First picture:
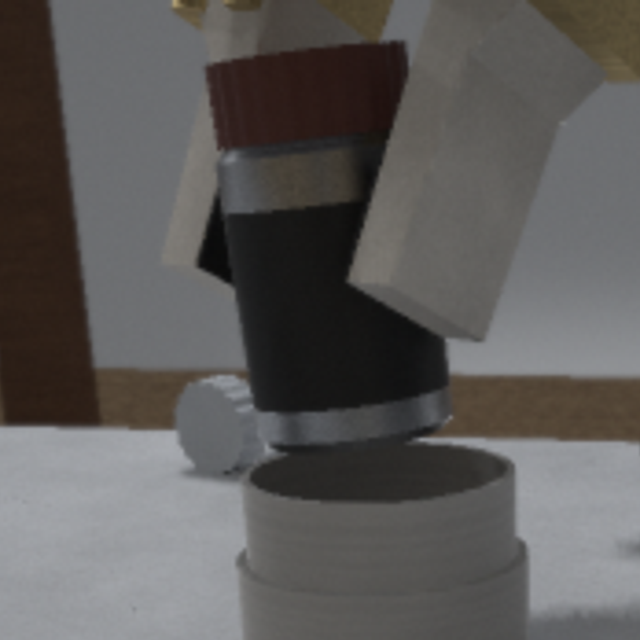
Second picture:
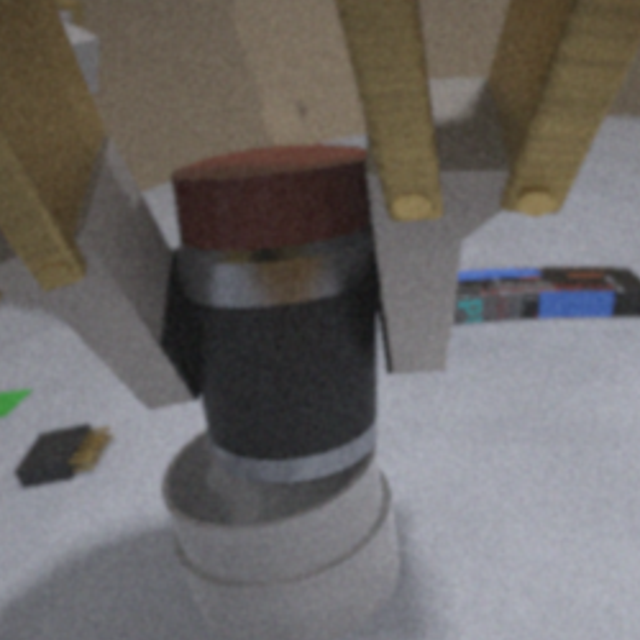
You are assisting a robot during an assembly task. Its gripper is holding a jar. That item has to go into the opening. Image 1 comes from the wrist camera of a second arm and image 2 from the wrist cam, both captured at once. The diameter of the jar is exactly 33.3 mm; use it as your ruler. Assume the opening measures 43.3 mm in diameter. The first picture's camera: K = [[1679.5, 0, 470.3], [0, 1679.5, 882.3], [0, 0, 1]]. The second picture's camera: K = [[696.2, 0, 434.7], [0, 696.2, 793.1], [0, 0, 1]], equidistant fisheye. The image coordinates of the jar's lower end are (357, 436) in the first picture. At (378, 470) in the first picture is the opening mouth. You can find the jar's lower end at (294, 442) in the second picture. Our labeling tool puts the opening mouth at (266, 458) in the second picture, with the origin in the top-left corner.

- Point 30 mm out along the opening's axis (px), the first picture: (369, 282)
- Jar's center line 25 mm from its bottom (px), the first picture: (336, 281)
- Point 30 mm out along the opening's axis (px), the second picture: (234, 334)
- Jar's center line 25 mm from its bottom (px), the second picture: (284, 333)
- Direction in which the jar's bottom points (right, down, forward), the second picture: [-0.05, 0.47, 0.88]
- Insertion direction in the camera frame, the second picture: [0.04, 0.44, 0.89]
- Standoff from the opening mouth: 4.5 mm
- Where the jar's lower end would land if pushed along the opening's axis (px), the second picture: (298, 460)
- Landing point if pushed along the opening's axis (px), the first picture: (359, 462)
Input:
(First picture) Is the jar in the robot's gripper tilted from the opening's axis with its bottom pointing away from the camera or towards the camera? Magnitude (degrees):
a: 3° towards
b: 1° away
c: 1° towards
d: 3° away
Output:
a
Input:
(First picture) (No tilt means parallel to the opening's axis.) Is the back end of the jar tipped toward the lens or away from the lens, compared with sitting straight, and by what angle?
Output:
Away from the lens, 3°
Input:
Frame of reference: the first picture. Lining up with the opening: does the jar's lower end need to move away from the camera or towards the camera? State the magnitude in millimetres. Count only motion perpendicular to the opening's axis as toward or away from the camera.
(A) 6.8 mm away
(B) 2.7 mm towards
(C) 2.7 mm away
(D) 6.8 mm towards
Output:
D
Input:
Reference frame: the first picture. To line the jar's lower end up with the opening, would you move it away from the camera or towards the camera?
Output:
Towards
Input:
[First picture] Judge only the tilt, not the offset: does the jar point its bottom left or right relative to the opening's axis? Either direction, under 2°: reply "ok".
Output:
Right
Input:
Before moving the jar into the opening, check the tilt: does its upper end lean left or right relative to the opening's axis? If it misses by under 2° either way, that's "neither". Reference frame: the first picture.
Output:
Left
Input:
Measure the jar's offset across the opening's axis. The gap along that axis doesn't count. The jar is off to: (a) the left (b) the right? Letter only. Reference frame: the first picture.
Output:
a
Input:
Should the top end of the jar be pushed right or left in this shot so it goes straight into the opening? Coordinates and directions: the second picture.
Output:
Left.
